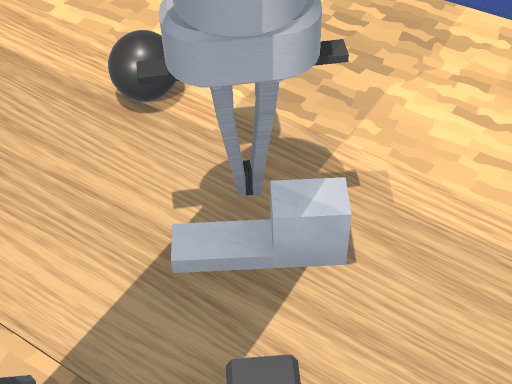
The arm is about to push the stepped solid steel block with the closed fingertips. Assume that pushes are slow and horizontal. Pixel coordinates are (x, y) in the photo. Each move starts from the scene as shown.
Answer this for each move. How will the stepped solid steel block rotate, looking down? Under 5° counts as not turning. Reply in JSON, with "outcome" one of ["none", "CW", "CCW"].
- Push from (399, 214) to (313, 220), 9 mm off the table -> {"outcome": "CCW"}
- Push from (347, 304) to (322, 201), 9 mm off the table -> {"outcome": "CCW"}
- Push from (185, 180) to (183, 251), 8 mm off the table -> {"outcome": "CCW"}
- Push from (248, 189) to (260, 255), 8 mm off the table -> {"outcome": "CCW"}
